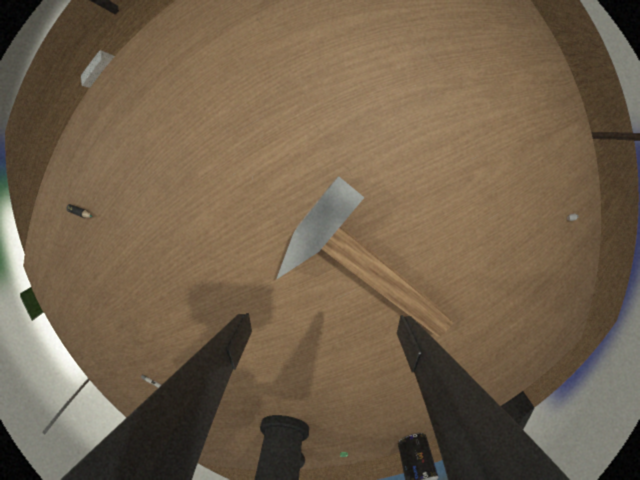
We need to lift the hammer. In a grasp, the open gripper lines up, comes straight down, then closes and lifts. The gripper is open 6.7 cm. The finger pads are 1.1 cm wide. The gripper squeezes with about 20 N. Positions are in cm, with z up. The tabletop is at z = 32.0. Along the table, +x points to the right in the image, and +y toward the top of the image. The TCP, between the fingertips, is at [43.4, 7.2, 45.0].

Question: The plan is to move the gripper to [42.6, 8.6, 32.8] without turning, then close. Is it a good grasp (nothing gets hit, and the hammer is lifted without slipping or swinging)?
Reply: Yes.

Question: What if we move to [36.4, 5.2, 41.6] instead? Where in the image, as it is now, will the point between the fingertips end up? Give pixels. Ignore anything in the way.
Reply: [218, 311]

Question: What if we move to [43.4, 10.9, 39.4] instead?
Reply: [325, 217]
